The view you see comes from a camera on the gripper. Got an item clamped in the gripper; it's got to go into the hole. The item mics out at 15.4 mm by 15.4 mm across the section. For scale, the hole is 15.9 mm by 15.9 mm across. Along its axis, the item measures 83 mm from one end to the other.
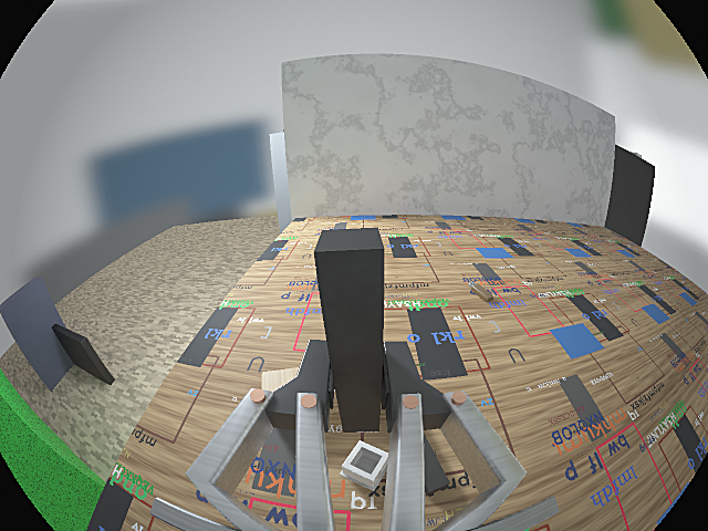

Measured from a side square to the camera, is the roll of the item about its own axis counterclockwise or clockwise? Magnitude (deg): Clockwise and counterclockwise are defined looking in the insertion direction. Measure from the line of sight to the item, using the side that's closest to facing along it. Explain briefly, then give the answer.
Across its leading end, its midline runs from (343, 417) to (378, 416)
Square to the camera, that would run from (343, 418) to (378, 416)
So it's rolled about 2° clockwise
Answer: Clockwise, 2°
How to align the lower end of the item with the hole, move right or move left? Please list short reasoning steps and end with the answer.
Leading end at (360, 417), hole at (366, 460)
Gap along the axis ≈ 67.3 mm
Pushed straight in, it lands at (362, 463)
Its miss has a component of 3.6 px left
Scale that way ≈ 1.53 px/mm
Offset = 3.6 / 1.53 = 2.4 mm
Answer: Right
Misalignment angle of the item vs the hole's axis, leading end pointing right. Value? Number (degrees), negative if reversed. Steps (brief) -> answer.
Leading end at (360, 417)
50 mm back along its center line: (355, 339)
If it were straight, that would be at (357, 339)
The difference has a component of 2.1 px left
At about 3.21 px/mm, that's 2.1 / 3.21 = 0.7 mm
Its top leans asin(0.7 / 50) = 1° that way, so its leading end points right
Answer: 1
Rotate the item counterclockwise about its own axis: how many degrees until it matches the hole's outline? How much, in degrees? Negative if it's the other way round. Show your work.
Across its leading end, its midline runs from (343, 417) to (378, 416)
Matched to the hole, that would run from (346, 410) to (376, 424)
So it's rolled about 31° counterclockwise
Answer: -31
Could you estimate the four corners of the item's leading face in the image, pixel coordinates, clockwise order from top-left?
(344, 404), (377, 403), (379, 431), (343, 432)
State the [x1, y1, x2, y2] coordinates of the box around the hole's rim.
[349, 446, 382, 474]
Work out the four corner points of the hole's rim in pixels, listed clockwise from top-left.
(361, 446), (382, 455), (371, 474), (349, 464)
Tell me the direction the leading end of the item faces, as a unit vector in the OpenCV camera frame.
[0.05, 0.90, 0.44]
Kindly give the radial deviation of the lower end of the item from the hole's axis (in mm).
3.2 mm
